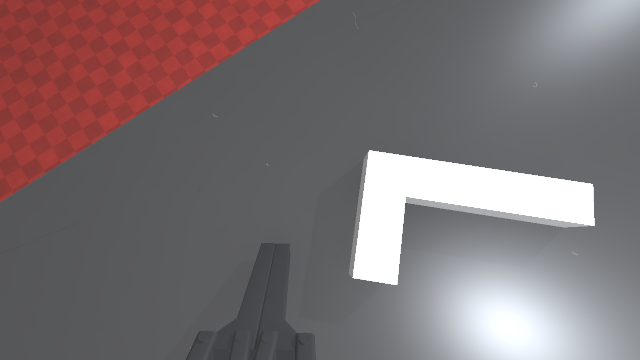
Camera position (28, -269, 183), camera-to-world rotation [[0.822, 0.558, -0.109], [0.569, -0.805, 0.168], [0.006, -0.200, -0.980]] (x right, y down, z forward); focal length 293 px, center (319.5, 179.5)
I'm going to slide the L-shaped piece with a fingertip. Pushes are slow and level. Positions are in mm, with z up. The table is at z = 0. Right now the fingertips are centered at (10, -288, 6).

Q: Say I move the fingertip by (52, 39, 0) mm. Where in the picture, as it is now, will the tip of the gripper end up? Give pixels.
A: (385, 245)

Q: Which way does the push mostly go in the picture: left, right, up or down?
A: right

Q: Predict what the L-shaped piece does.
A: It slides, and turns counterclockwise by about 15° (seen from above).

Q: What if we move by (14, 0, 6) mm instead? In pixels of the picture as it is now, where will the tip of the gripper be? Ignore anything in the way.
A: (294, 264)

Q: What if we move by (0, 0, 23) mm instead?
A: (269, 251)
